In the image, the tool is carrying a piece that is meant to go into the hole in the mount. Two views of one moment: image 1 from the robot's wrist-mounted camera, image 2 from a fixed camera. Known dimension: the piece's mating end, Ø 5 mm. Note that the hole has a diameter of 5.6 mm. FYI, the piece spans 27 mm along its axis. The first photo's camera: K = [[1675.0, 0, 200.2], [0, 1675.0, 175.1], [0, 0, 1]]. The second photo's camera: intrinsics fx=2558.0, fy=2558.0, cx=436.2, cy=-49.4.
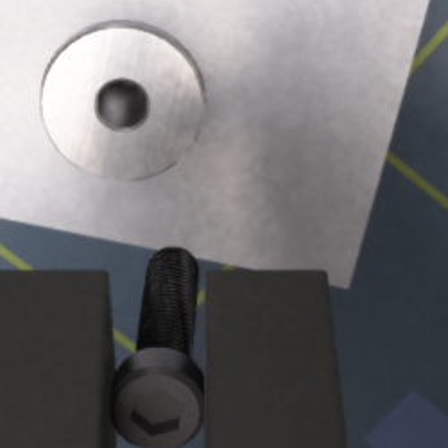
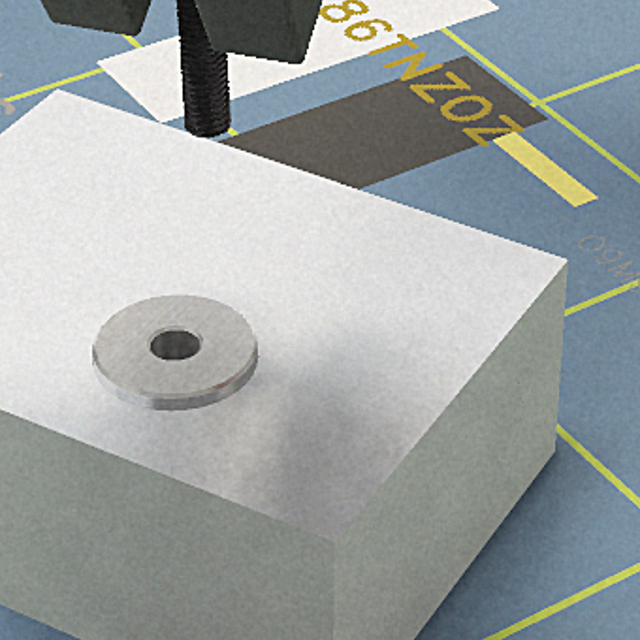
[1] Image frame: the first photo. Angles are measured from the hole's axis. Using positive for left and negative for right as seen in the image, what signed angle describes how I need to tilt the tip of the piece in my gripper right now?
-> 2°
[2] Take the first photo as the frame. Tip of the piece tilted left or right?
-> Right
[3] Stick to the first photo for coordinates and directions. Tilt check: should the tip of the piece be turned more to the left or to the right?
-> left
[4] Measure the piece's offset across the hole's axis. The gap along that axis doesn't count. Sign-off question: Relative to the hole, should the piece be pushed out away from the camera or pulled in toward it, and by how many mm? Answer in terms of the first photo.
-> In toward the camera, 4 mm
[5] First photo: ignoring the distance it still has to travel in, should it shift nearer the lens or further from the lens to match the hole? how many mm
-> nearer the lens, 4 mm
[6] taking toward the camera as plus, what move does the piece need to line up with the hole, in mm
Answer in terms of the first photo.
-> +4 mm
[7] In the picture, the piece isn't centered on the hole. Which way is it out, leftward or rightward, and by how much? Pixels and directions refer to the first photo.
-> Rightward, 7 mm
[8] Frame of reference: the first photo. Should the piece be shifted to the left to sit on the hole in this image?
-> Yes
